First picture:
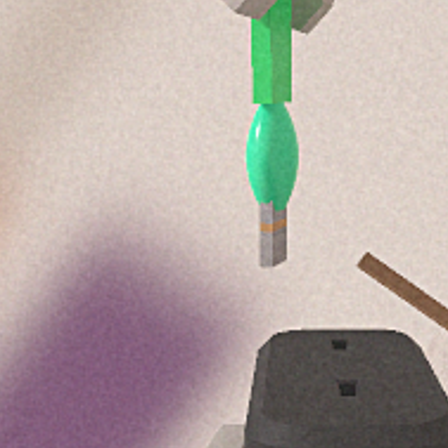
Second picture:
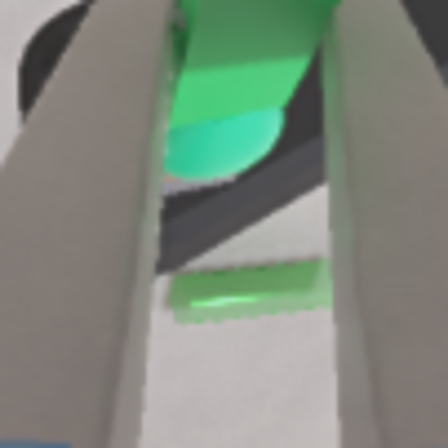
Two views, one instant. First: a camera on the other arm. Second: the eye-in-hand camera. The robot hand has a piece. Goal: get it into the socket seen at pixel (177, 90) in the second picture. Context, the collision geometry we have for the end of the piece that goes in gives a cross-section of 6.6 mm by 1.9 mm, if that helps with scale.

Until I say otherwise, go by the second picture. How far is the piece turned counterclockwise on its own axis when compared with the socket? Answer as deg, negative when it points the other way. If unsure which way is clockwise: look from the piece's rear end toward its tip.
-17
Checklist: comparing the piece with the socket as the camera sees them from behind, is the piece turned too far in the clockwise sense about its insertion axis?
Yes
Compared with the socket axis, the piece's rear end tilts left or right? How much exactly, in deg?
2° right
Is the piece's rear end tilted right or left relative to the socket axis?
Right
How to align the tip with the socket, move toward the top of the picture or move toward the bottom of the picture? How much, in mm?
10 mm up
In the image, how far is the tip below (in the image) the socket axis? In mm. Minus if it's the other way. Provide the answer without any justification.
10
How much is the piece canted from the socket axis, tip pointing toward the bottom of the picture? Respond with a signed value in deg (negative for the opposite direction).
1
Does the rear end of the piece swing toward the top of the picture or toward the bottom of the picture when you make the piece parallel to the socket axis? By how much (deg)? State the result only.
1° down
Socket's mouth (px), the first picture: (340, 344)
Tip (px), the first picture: (273, 263)
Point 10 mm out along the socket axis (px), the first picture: (340, 276)
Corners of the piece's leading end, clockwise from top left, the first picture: (259, 267), (274, 259), (286, 260), (272, 268)
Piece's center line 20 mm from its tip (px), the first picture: (272, 125)
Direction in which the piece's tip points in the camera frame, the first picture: [-0.01, 0.98, 0.20]
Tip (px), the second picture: (193, 177)
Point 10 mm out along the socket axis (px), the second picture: (183, 60)
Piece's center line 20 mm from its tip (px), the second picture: (217, 112)
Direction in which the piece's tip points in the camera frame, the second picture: [-0.14, 0.46, 0.88]
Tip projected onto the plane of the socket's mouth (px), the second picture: (185, 205)
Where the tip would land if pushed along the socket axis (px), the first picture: (274, 338)
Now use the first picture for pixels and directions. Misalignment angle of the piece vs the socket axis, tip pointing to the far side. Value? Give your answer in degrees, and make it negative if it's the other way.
3
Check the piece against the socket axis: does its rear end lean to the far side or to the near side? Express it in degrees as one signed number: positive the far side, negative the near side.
-3
